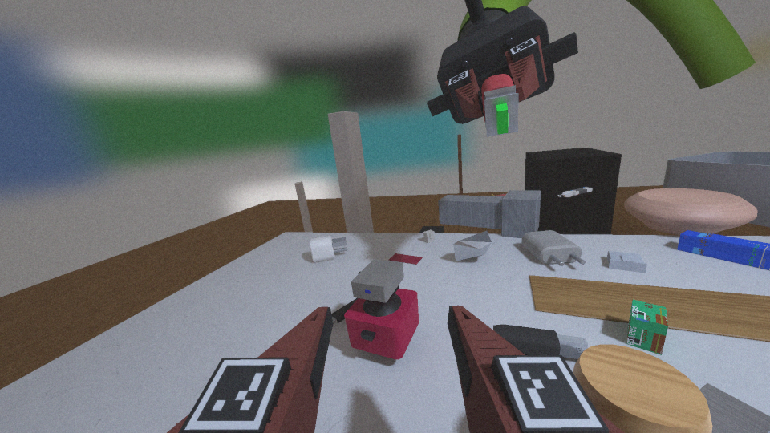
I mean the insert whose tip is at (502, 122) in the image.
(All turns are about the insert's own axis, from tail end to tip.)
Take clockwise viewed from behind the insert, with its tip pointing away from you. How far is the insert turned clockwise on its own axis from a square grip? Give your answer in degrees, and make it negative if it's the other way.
-12
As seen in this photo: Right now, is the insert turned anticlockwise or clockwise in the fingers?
clockwise
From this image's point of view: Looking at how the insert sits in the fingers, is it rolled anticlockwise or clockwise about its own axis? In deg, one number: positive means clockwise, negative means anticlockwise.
+12
